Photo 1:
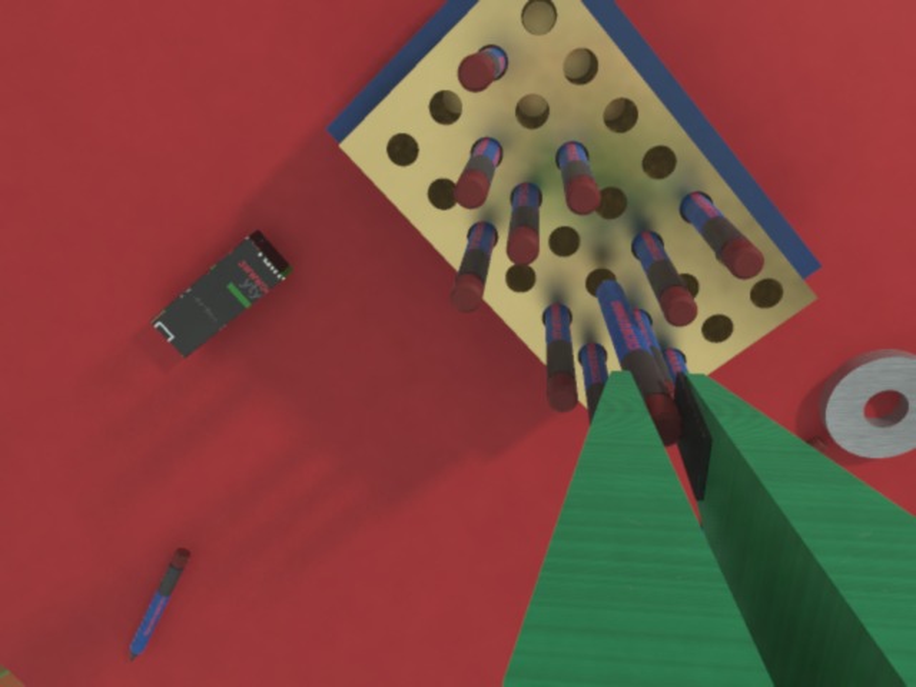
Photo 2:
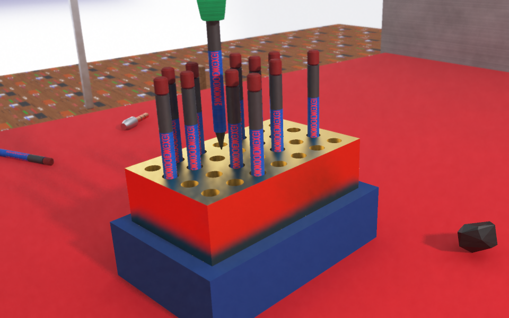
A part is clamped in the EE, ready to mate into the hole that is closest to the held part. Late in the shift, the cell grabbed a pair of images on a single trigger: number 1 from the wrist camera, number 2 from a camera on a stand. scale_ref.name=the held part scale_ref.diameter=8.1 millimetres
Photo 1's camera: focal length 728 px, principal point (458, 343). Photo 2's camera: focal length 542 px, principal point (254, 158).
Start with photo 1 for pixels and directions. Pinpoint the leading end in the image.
(604, 280)
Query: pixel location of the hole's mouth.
(601, 283)
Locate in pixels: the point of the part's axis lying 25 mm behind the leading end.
(615, 307)
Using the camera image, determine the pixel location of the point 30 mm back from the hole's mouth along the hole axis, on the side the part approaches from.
(609, 315)
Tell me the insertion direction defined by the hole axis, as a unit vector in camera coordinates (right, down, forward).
[0.10, -0.39, 0.92]
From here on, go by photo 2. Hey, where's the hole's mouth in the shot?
(217, 158)
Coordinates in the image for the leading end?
(221, 149)
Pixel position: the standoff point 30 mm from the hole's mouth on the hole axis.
(214, 114)
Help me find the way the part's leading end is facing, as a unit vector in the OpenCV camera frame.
[0.04, 0.92, 0.40]
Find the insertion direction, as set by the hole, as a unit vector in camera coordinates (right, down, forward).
[0.04, 0.93, 0.36]
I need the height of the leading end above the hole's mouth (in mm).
6.2
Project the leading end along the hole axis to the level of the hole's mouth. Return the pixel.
(222, 158)
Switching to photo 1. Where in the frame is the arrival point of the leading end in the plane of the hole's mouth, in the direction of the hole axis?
(602, 274)
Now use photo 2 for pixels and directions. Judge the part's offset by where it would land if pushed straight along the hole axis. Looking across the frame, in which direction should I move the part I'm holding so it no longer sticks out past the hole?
To the left.
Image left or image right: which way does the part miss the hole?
Image right
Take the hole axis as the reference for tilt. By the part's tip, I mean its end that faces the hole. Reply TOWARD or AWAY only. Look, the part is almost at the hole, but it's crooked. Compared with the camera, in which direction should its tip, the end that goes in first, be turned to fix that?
TOWARD
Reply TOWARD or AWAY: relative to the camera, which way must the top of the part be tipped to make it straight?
AWAY
